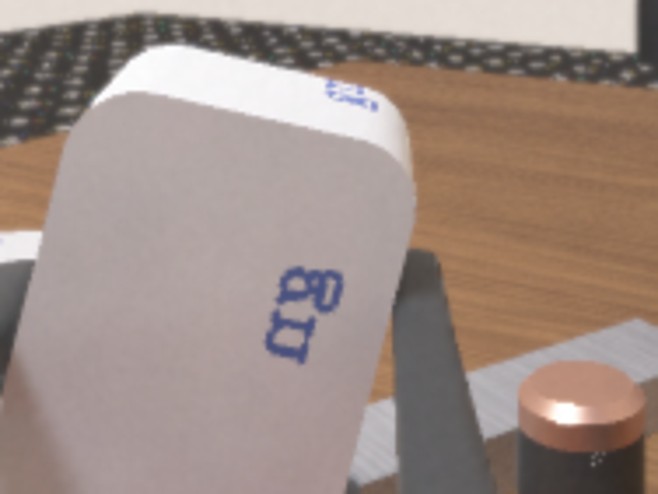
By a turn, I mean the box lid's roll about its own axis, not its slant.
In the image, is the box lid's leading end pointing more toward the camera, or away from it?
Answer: Away
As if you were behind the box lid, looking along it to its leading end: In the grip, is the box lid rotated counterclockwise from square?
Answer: No
